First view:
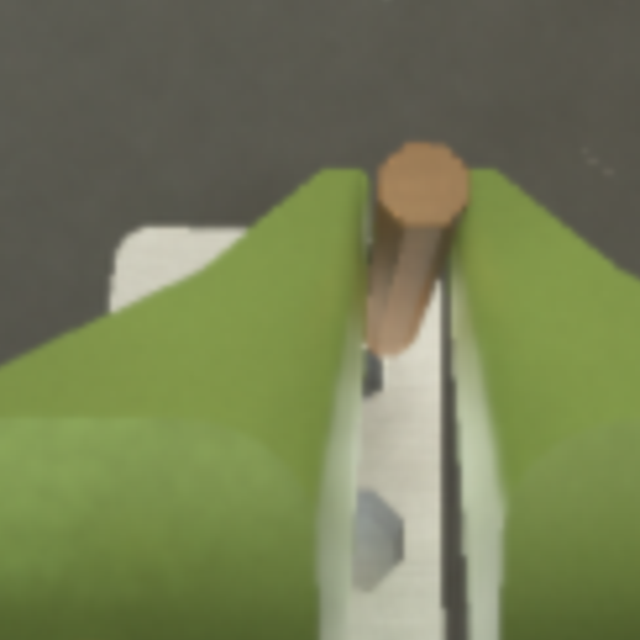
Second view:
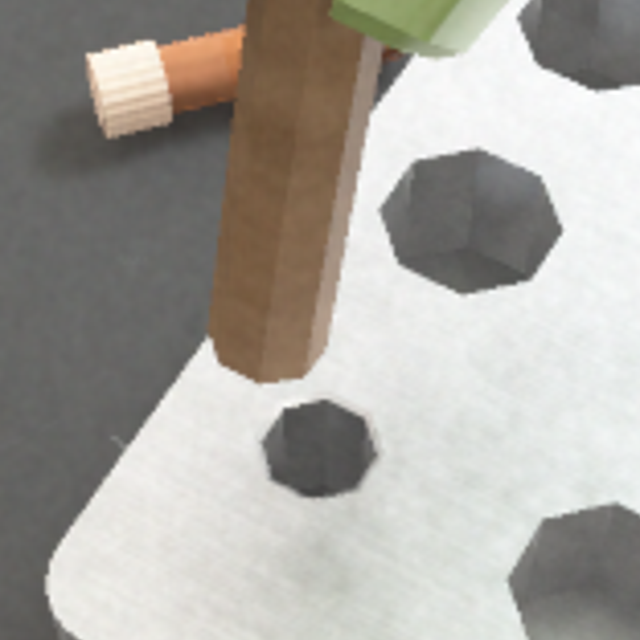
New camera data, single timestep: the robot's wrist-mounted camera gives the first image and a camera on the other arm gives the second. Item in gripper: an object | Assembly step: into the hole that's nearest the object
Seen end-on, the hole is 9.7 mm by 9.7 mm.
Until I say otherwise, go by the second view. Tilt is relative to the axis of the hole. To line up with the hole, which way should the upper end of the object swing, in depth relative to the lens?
Toward the lens
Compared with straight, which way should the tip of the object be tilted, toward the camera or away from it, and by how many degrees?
Away from the camera, 9°
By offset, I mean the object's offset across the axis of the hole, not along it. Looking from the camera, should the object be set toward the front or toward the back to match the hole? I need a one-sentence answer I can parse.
It should be set toward the front.
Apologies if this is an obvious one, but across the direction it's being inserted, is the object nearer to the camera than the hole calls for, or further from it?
further
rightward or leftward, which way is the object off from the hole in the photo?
leftward
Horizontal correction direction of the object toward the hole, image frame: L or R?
R
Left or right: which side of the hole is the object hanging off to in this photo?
left
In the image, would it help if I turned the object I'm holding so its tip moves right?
Yes
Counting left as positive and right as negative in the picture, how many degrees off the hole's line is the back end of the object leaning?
-6°
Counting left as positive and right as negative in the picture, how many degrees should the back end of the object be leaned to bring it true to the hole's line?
6°
